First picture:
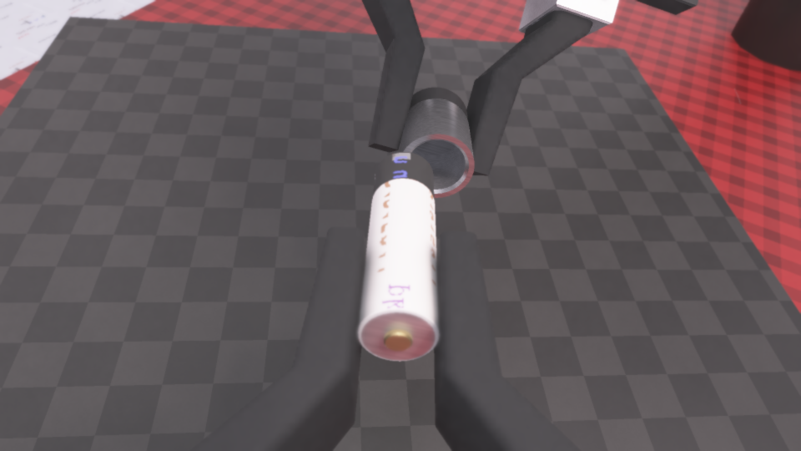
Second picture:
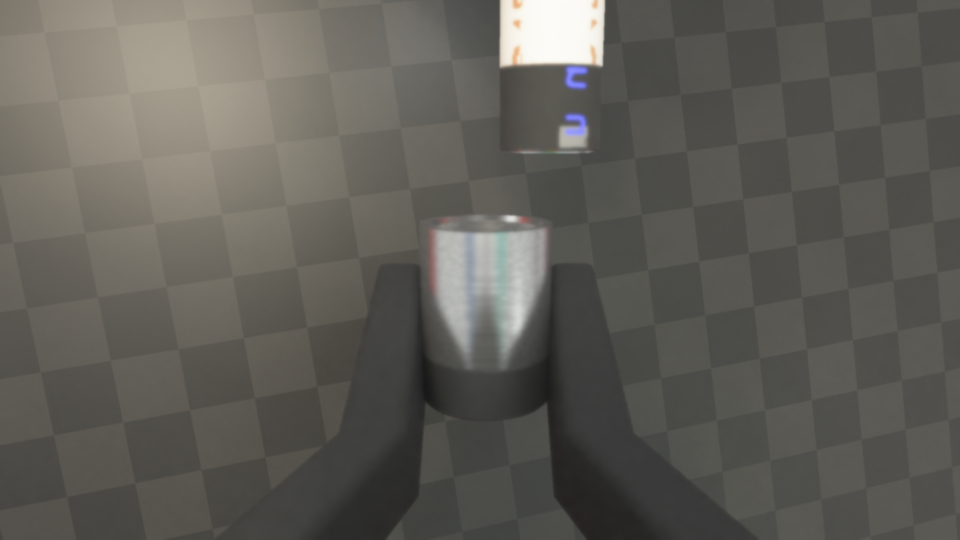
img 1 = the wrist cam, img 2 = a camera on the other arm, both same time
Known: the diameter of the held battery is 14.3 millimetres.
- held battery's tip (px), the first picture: [404, 175]
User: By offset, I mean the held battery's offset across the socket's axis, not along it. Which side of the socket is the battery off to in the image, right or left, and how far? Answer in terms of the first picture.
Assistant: Left, 8.2 mm
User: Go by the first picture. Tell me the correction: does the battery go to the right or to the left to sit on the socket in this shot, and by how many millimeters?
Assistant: To the right, 8.2 millimeters
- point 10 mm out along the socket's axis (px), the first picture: [437, 189]
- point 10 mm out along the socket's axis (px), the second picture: [485, 155]
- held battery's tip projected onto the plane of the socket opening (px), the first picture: [405, 153]
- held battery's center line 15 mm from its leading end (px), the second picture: [551, 42]
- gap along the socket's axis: 10.6 mm
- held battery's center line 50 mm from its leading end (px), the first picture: [398, 337]
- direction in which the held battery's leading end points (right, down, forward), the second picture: [0.00, 0.98, 0.21]
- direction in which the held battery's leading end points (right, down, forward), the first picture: [0.03, -0.63, 0.77]
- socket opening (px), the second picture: [485, 222]
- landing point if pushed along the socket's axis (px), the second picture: [547, 223]
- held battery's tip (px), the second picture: [549, 151]
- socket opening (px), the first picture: [436, 167]
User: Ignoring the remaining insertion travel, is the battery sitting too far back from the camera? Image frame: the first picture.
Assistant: No.
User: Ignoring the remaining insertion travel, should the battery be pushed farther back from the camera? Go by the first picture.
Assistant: Yes.
